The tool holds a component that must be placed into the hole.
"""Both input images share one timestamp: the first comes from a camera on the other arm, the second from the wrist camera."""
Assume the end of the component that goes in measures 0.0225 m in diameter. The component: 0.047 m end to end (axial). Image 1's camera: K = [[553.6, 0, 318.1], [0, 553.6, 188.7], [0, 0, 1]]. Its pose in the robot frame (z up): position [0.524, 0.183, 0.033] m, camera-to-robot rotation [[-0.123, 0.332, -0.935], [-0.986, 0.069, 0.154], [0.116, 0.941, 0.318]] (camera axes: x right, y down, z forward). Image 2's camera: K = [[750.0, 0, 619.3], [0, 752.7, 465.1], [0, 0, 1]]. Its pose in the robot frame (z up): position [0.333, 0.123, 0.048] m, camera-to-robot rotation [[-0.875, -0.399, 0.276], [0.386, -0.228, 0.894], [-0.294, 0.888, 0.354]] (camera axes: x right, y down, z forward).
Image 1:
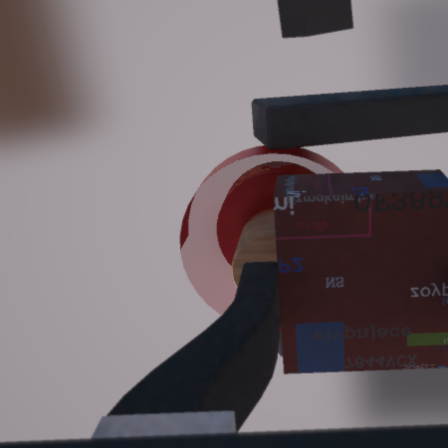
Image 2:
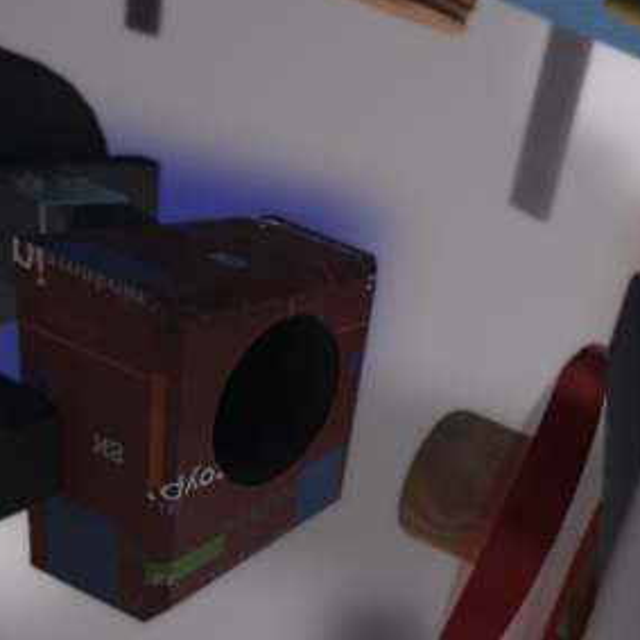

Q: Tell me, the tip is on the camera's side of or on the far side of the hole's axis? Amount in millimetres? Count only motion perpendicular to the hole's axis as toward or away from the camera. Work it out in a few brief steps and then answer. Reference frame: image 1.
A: Image 1: tip at (272, 272), hole at (360, 235)
Image 2: tip at (435, 471), hole at (283, 401)
Let g be the gap along the axis, d the offset away from image 1's camera, and s the offset to the right in image 1
s ≈ -22.8 mm
In image 1 it looks -4.1 mm out along the axis: 0.38 g - 0.9 d - 0.21 s = -4.1
In image 2 it looks 24.7 mm out along the axis: 0.85 g + 0.28 d - 0.44 s = 24.7
Solving: g = 12.3 mm, d = 15.1 mm
=> 15.1 mm to the far side
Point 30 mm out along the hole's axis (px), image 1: (351, 197)
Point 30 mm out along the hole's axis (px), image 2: (491, 494)
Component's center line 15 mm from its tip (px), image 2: (518, 508)
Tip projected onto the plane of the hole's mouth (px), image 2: (369, 442)
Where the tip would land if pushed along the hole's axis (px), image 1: (269, 293)

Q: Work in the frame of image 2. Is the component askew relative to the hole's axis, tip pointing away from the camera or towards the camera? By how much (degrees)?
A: 0°

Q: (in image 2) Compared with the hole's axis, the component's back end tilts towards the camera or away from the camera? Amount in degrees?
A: 0°
